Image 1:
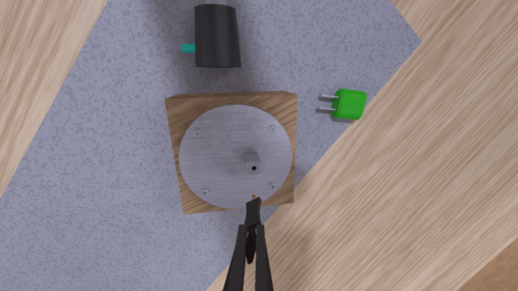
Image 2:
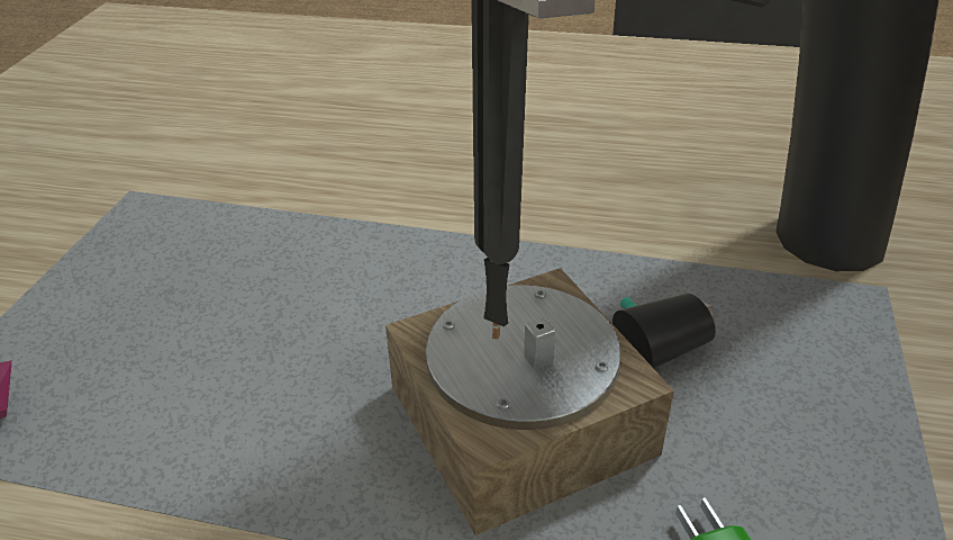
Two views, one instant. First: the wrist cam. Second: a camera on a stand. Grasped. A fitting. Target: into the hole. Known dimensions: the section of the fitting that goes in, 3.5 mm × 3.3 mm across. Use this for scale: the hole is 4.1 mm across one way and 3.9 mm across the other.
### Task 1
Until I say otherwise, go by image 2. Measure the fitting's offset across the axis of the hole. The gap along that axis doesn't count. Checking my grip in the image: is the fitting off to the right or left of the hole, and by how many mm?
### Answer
Left, 20 mm
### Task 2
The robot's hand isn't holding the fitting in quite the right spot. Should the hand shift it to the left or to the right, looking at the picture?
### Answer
It should shift it to the right.
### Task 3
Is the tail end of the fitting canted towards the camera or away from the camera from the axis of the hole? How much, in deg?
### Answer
Away, 10 degrees
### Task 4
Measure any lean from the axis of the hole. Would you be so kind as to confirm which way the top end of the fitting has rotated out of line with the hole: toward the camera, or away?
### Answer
Away
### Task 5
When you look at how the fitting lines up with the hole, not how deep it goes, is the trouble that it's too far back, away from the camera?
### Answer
No
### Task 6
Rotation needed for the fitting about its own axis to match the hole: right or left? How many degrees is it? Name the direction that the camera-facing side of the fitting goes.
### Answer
Hard to tell from this view: probably between 54 degrees left and 2 degrees left. I'd look again from closer, or from another side.
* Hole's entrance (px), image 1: (254, 168)
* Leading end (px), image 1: (253, 196)
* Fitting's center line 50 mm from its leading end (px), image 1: (251, 240)
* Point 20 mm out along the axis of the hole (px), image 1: (257, 181)
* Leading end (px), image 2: (495, 337)
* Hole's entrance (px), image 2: (540, 326)
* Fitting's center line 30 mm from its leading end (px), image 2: (496, 279)
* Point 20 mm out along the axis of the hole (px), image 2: (541, 293)
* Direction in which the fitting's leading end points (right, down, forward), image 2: [0.00, 0.87, 0.49]
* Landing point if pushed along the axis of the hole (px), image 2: (495, 340)
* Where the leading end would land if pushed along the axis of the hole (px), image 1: (253, 194)
